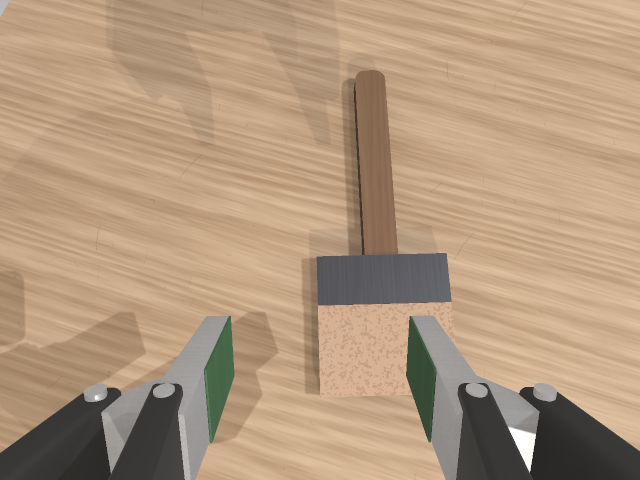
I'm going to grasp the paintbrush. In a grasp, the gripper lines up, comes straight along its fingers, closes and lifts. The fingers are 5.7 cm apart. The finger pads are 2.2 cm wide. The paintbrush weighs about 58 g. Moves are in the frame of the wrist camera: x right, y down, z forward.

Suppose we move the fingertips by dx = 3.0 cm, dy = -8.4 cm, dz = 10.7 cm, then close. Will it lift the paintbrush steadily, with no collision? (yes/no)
yes
